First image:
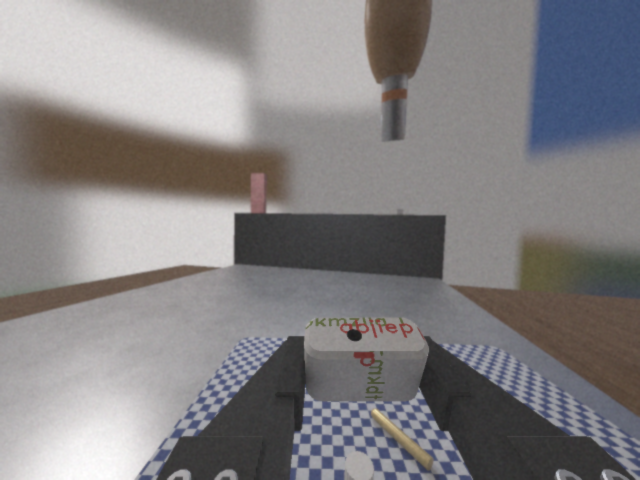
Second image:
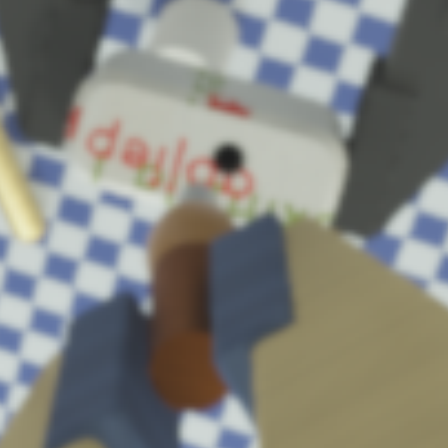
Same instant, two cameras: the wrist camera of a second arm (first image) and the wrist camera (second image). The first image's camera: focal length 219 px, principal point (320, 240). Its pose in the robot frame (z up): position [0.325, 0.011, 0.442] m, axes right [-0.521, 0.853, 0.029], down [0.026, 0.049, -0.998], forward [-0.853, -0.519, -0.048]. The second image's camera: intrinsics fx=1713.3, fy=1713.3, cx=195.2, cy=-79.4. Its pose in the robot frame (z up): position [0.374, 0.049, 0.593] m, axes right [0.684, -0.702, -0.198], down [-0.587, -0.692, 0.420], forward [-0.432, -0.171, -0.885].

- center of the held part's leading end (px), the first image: (392, 140)
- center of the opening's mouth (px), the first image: (354, 335)
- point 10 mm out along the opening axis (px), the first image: (356, 308)
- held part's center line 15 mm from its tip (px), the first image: (396, 24)
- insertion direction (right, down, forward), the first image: [0.00, 0.91, 0.41]
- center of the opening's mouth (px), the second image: (228, 159)
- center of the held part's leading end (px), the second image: (197, 200)
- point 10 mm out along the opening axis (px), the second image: (223, 177)
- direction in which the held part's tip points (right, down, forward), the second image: [0.01, -0.15, 0.99]
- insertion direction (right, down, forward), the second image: [0.08, -0.09, 0.99]
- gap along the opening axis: 52 mm
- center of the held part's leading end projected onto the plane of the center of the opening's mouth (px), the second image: (229, 98)
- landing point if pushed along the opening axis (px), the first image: (366, 358)

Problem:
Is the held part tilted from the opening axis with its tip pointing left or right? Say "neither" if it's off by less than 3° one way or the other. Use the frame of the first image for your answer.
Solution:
right

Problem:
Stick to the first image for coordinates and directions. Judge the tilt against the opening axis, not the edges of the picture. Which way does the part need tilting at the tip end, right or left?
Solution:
Left

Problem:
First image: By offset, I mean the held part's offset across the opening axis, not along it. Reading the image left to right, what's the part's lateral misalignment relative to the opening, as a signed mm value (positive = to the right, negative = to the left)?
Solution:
+4 mm

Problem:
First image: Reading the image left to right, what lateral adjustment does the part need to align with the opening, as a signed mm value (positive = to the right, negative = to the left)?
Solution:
-4 mm

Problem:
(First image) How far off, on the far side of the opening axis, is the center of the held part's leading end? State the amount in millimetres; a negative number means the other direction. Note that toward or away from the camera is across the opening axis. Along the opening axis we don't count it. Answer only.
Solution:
-7

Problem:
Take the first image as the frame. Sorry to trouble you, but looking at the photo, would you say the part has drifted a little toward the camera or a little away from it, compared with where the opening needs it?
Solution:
toward
